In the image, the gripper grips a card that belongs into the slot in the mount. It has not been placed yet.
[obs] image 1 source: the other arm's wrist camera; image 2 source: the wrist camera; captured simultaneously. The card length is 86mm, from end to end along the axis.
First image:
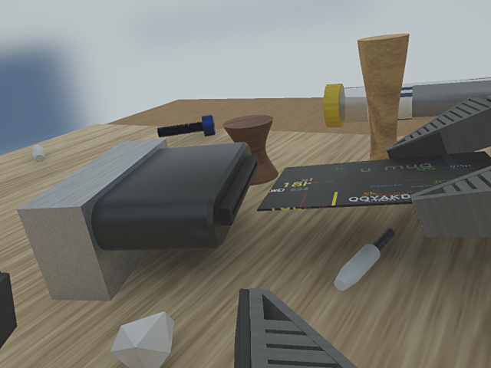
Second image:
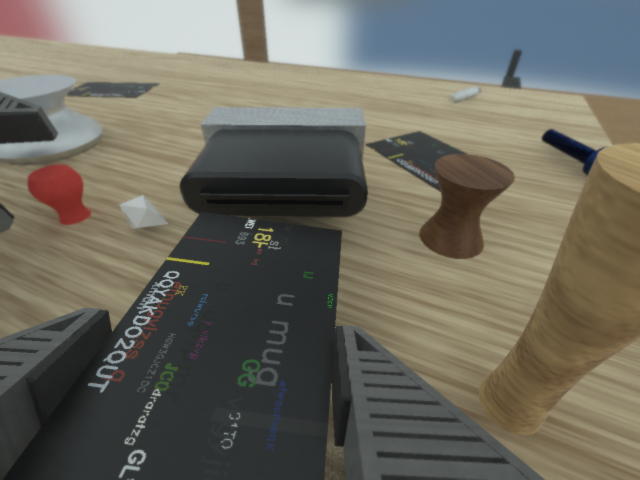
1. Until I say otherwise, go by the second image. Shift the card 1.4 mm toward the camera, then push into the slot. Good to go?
No. Tilt the card's tail end 5° right, pivoting on its tip. Roll it 5° counterclockwise, as seen from its tail end. Then make that move, and slide it straight in.
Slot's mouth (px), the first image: [246, 184]
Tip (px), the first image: [272, 186]
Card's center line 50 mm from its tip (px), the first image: [397, 177]
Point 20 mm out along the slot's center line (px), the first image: [292, 182]
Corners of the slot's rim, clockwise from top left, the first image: [256, 160], [257, 164], [233, 216], [232, 211]
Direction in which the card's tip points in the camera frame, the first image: [-0.95, 0.07, 0.32]
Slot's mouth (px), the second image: [274, 202]
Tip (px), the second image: [271, 221]
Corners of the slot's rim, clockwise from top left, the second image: [206, 199], [342, 200], [342, 204], [208, 203]
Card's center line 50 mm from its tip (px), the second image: [229, 329]
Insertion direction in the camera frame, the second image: [0.02, -0.64, 0.77]
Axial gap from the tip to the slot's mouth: 11.4 mm
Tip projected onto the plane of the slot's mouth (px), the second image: [275, 205]
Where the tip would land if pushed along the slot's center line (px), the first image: [247, 187]
